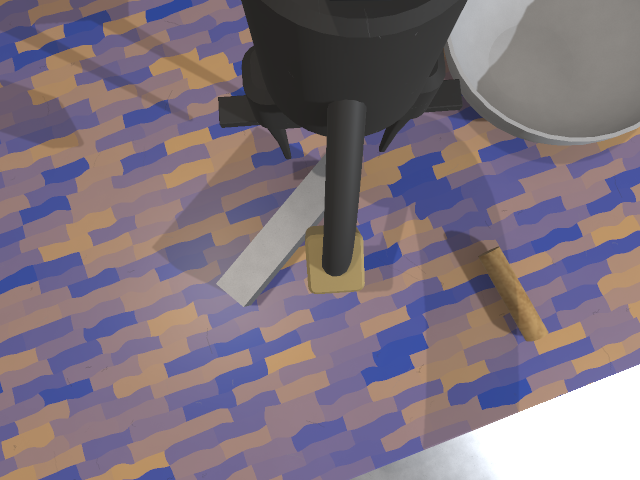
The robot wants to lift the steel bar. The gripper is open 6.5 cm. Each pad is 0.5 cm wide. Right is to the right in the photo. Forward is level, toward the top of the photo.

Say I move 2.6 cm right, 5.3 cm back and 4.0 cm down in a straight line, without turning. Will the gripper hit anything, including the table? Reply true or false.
true
